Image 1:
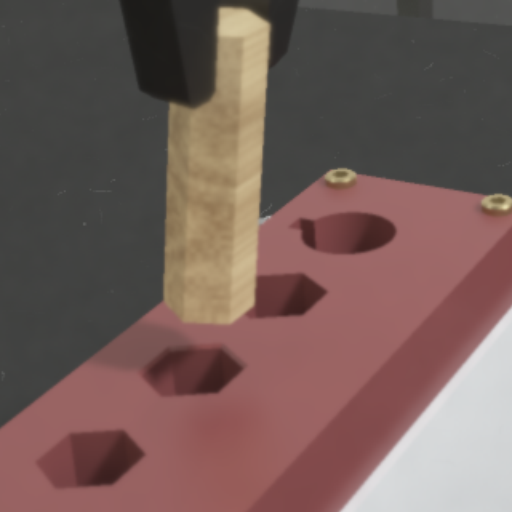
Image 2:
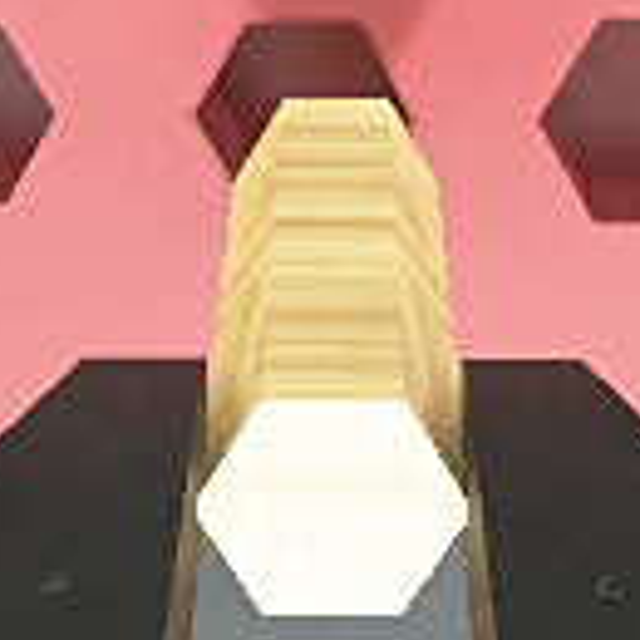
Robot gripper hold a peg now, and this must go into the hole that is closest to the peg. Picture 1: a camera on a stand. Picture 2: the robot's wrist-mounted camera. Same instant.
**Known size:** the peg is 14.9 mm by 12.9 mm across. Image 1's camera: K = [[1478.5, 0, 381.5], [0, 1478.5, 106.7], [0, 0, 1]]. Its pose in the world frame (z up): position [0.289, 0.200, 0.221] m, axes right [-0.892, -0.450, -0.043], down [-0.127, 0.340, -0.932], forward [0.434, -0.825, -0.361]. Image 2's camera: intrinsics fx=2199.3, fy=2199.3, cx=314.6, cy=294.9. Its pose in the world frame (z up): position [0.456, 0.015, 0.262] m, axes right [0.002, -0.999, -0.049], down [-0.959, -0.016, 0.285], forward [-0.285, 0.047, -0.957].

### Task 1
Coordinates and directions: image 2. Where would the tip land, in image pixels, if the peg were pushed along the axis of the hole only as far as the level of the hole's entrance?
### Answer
[341, 147]
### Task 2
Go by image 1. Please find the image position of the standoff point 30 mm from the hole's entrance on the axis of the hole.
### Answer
[175, 207]
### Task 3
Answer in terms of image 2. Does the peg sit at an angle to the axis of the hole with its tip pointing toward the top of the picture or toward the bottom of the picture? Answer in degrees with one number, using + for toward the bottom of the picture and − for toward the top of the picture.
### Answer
-7
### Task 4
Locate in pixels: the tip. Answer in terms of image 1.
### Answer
[208, 303]
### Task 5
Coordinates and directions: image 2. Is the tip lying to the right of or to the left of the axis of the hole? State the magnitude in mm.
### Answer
3.1 mm right
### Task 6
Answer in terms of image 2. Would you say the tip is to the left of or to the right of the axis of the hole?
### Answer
Right
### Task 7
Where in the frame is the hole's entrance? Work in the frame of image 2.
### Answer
[302, 118]
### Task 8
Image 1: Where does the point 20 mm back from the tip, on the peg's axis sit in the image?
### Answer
[213, 195]
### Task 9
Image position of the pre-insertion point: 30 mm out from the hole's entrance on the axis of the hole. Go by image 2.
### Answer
[276, 212]
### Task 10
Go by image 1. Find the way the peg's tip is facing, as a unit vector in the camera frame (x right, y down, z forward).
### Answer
[-0.08, 0.92, 0.38]
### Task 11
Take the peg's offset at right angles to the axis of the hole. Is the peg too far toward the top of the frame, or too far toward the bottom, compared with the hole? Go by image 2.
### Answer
Too far toward the bottom
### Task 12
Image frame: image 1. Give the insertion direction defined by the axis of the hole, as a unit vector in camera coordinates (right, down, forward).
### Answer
[0.04, 0.93, 0.36]
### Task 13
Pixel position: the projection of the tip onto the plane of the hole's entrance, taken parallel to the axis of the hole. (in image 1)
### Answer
[214, 363]
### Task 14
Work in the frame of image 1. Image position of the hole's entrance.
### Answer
[192, 369]
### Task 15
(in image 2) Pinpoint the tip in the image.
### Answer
[335, 182]
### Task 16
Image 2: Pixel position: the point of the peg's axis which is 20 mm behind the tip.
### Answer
[334, 289]
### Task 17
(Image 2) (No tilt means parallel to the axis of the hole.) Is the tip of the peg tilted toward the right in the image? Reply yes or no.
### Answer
no
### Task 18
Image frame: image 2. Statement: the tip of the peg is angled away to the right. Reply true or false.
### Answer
false
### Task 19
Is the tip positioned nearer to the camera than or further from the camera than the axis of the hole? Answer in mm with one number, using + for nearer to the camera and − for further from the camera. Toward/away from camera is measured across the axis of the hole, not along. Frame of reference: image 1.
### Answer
-1.1
